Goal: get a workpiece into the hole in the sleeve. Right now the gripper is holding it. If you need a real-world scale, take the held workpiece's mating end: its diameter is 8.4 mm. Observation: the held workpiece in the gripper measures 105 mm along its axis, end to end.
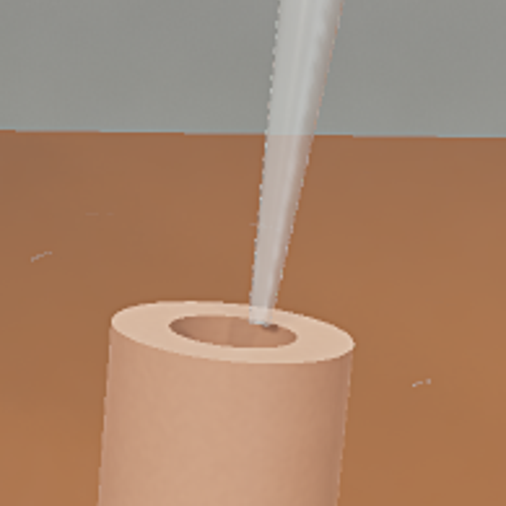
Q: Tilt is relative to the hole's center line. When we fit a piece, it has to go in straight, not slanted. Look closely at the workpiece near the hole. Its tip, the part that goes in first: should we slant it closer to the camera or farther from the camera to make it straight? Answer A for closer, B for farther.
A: B
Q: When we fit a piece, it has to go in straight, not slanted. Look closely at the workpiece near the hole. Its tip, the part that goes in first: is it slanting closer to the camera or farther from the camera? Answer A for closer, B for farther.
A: A
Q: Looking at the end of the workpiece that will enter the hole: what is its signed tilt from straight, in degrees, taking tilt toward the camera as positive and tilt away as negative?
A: 10°
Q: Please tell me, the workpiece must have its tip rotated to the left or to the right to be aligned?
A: To the right.
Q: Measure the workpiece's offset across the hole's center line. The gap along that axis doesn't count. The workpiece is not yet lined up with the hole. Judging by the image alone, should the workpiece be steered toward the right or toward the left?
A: Toward the left
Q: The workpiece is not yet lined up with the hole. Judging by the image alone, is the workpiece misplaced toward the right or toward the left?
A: Toward the right
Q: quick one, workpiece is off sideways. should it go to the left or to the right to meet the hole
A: to the left
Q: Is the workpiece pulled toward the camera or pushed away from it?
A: pushed
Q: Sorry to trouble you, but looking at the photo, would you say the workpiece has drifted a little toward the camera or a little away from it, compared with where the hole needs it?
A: away
